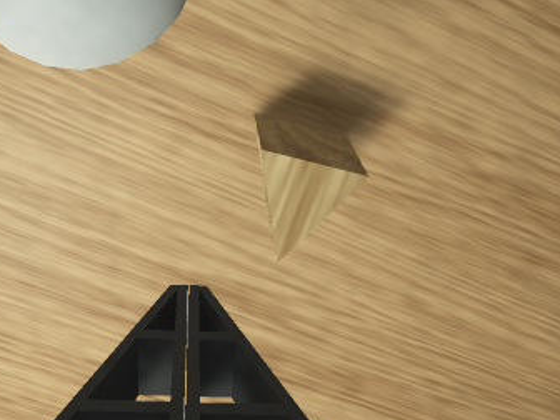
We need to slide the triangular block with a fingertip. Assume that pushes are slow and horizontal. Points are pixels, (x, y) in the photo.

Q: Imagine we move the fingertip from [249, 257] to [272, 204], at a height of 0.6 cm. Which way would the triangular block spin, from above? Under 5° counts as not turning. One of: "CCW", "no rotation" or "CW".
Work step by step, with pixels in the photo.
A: In the photo, it goes mostly up.
The center of mass is at [295, 176]. Projected to the push's height, it's at [291, 163].
The push's line passes through the center of mass.
Pushing up, through the center of mass, slides it with almost no turn.
Answer: no rotation
